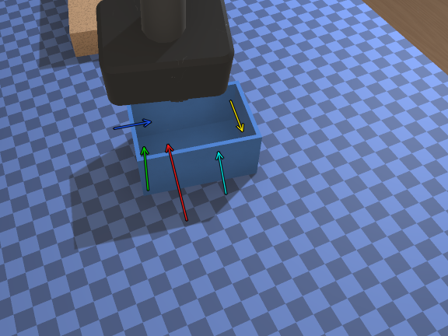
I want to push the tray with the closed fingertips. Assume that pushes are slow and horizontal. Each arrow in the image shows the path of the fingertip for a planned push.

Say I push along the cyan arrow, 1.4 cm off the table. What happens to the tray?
It slides, and turns counterclockwise by about 15° (seen from above).
